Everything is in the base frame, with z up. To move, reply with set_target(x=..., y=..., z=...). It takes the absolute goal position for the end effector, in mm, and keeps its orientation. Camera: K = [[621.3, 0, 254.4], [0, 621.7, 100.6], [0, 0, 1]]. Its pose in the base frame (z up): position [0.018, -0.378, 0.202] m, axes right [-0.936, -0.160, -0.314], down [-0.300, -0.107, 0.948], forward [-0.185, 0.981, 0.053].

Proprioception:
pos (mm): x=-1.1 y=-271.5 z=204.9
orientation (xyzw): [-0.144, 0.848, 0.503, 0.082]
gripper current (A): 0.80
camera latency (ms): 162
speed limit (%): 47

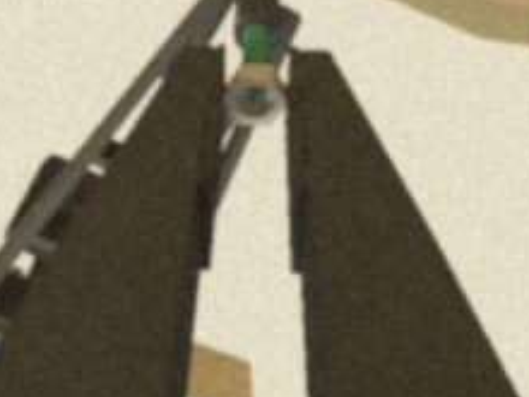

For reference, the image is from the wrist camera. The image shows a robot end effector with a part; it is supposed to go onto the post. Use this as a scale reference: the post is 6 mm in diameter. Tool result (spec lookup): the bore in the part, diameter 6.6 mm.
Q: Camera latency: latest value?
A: 162 ms
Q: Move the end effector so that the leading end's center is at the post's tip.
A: set_target(x=-1.0, y=-270.0, z=204.3)
